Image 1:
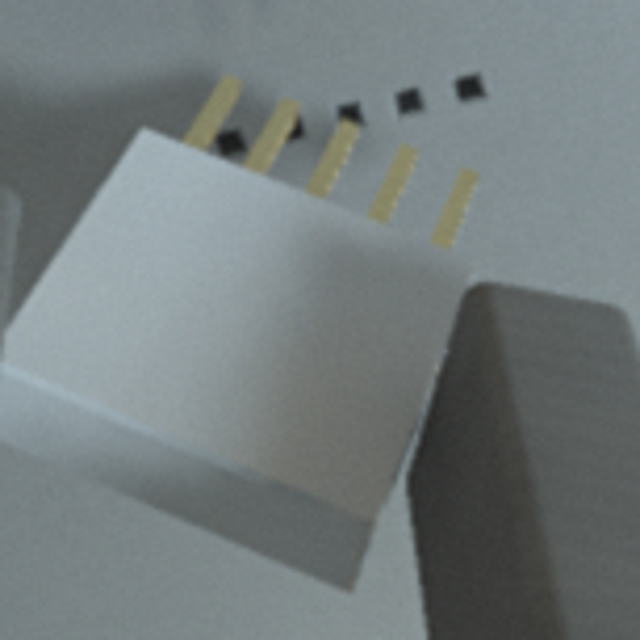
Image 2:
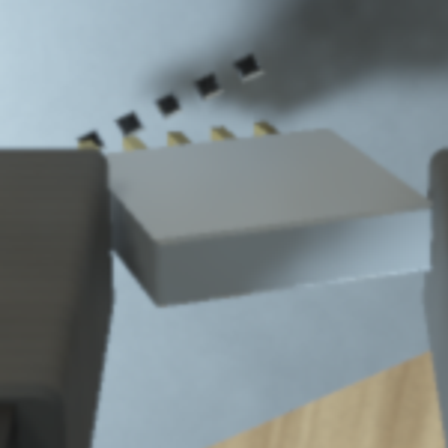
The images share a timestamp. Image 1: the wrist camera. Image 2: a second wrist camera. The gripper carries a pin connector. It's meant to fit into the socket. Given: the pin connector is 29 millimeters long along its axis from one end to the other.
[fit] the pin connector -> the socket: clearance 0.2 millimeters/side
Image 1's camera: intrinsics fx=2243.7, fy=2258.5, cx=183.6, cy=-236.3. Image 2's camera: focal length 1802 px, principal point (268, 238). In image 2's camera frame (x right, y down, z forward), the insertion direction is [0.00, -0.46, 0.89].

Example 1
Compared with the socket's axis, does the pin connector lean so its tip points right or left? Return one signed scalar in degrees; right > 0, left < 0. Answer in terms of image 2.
-17

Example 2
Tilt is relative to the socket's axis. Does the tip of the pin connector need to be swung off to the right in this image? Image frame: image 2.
Yes.

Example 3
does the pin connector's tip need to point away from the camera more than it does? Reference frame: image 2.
no

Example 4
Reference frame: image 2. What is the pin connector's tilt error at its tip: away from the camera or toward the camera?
The tip is off by 11° away from the camera.

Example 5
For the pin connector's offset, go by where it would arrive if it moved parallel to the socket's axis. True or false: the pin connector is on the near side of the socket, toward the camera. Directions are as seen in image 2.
False

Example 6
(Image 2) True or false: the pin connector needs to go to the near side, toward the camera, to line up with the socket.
True

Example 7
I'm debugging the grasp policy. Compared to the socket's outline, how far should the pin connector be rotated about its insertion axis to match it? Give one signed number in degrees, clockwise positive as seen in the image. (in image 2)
-27°

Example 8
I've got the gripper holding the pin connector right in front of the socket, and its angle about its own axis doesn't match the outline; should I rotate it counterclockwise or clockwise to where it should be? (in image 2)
Rotate it 27° counterclockwise.
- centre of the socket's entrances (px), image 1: (348, 117)
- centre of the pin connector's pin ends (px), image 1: (349, 130)
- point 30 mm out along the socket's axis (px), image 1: (394, 455)
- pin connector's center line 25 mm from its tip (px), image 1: (196, 421)
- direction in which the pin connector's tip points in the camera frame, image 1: [0.34, -0.39, 0.85]
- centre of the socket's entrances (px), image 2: (168, 105)
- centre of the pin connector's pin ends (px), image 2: (173, 138)
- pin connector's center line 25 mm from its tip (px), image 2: (278, 237)
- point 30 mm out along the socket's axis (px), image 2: (145, 290)
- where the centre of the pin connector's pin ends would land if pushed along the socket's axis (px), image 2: (175, 119)
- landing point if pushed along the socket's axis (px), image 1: (344, 98)
